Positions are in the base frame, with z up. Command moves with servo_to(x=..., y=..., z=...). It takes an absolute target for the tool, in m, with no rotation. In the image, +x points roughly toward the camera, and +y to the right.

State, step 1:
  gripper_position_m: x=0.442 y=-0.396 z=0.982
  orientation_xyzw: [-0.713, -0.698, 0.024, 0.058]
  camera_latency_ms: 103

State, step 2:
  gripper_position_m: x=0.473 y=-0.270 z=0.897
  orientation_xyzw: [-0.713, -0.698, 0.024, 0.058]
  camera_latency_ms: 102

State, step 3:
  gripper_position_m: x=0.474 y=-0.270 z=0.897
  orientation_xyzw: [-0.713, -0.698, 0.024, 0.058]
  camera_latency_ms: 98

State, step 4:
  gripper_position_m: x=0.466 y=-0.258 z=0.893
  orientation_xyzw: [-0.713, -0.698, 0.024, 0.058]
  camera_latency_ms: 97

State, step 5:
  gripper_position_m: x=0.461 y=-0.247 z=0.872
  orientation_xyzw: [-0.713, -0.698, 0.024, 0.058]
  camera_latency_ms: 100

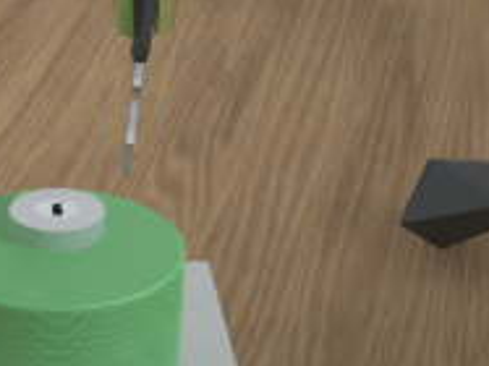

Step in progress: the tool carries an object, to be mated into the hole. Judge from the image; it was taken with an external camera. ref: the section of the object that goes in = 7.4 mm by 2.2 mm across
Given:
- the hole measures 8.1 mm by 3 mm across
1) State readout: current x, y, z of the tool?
x=0.461 y=-0.247 z=0.872
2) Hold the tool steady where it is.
servo_to(x=0.461, y=-0.247, z=0.872)
